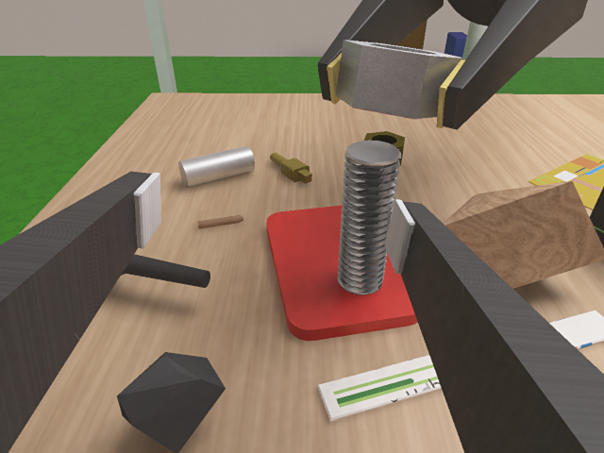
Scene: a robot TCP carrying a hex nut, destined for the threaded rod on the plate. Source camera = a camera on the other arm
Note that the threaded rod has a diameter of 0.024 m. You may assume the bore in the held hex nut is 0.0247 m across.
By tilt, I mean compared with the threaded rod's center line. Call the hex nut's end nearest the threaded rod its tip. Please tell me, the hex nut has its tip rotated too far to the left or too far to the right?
Too far to the left.
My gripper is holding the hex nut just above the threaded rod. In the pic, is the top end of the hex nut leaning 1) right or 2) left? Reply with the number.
1
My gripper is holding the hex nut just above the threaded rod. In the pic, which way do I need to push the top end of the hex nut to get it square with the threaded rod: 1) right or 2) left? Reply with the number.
2
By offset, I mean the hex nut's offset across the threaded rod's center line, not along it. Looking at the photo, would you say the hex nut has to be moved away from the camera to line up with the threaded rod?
Yes
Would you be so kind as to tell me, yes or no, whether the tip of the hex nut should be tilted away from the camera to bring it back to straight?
Yes
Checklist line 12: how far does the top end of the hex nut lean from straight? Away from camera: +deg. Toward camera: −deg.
9.5°
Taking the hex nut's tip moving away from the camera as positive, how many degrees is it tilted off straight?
-9.5°
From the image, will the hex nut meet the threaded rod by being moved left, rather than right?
Yes
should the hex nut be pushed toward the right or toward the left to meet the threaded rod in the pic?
toward the left
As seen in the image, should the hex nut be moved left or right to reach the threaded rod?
Left
